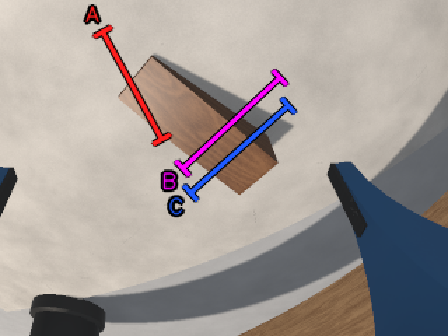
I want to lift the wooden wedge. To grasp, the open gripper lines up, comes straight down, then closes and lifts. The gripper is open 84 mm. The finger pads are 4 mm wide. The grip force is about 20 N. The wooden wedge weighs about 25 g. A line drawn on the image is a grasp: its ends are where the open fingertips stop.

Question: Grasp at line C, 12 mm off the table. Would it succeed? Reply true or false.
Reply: true
